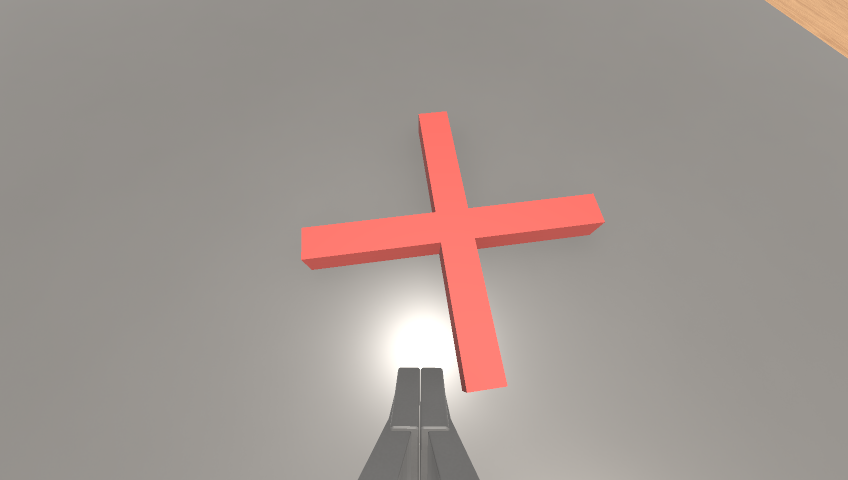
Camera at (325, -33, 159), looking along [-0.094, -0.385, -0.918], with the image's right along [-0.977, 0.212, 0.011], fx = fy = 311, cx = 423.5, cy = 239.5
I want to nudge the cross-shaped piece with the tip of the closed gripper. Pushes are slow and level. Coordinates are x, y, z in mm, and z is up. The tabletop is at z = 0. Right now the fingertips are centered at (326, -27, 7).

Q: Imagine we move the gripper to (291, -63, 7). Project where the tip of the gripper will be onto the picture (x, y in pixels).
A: (474, 293)

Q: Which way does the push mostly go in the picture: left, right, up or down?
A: up

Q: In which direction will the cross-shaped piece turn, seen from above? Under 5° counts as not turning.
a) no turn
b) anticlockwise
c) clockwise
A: b
